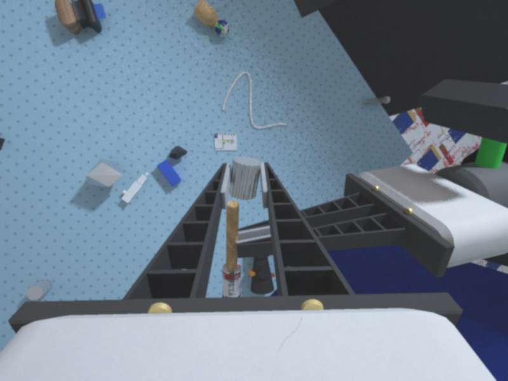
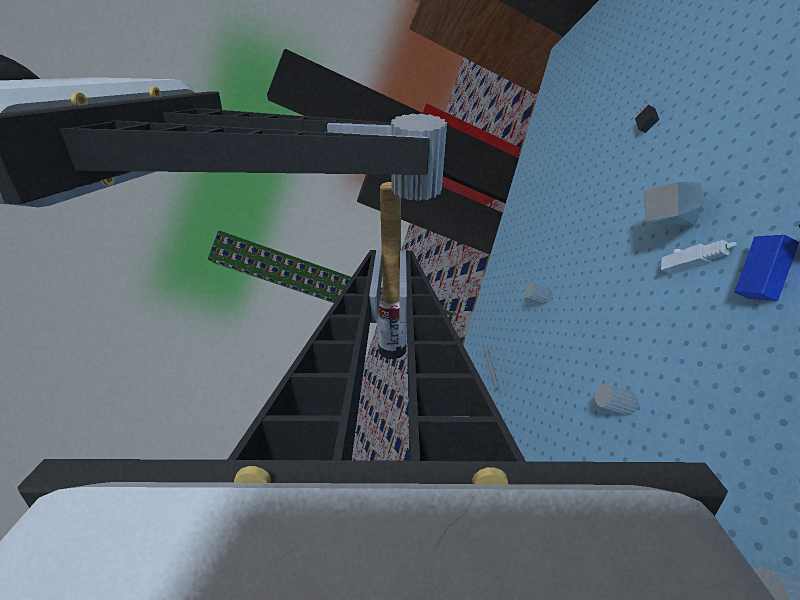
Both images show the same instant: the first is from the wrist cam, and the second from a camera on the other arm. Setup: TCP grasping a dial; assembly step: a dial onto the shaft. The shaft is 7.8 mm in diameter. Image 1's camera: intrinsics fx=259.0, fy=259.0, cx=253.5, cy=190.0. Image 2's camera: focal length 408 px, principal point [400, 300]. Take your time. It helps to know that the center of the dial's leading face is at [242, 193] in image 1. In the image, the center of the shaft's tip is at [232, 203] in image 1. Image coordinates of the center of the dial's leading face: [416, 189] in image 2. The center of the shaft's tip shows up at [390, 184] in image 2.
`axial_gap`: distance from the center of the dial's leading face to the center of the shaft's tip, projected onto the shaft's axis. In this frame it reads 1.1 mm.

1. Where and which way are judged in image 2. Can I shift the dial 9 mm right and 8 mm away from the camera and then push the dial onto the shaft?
No. That move goes the wrong way. Swing the dial's tail end 6.4° away from the camera, pivoting on its leading end. Move the dial 9 mm left and 8 mm away from the camera. Then slide it straight on.
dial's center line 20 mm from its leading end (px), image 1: [246, 164]
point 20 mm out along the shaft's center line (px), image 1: [233, 172]
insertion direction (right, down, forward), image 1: [-0.05, 0.89, 0.44]
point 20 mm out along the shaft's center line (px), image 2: [389, 126]
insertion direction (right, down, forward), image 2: [0.00, 0.83, 0.56]
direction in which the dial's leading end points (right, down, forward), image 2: [-0.01, 0.76, 0.65]
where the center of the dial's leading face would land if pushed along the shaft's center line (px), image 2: [416, 192]
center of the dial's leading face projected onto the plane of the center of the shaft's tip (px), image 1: [242, 195]

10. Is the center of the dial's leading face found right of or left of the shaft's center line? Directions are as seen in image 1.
right

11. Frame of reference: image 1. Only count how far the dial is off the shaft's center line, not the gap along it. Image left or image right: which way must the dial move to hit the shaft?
Image left
